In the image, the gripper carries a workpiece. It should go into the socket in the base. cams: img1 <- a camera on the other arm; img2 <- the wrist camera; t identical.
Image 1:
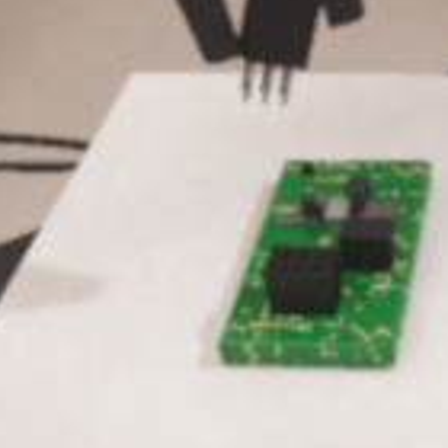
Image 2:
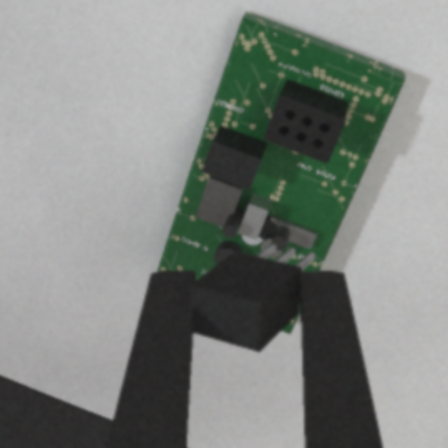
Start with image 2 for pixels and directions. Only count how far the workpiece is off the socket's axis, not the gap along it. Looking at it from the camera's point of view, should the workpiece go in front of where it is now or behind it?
front

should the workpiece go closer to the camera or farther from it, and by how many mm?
closer to the camera, 10.9 mm

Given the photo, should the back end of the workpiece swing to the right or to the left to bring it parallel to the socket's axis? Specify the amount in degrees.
Right, 19°

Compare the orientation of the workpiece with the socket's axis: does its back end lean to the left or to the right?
Left

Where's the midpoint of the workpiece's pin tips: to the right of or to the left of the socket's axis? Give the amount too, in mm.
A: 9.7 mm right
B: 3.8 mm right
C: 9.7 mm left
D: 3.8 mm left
B

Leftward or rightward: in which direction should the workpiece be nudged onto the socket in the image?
Leftward

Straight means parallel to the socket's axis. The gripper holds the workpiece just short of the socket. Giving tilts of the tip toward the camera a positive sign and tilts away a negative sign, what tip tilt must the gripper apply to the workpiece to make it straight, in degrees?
+3°

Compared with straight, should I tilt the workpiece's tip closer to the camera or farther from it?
Closer to the camera.

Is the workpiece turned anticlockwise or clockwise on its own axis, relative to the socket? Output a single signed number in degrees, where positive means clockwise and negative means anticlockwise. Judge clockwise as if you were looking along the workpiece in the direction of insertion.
-19

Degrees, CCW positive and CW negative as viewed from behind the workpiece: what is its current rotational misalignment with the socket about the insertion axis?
19°
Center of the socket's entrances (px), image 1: (300, 260)
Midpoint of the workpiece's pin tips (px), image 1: (263, 96)
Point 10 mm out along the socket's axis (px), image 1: (293, 217)
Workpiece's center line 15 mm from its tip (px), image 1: (278, 24)
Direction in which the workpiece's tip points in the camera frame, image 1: [-0.27, 0.68, 0.69]
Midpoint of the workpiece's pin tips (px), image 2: (291, 261)
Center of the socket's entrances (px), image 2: (304, 129)
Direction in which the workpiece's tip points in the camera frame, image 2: [0.44, -0.33, 0.83]
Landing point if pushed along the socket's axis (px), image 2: (310, 184)
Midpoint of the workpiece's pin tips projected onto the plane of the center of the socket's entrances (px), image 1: (285, 229)
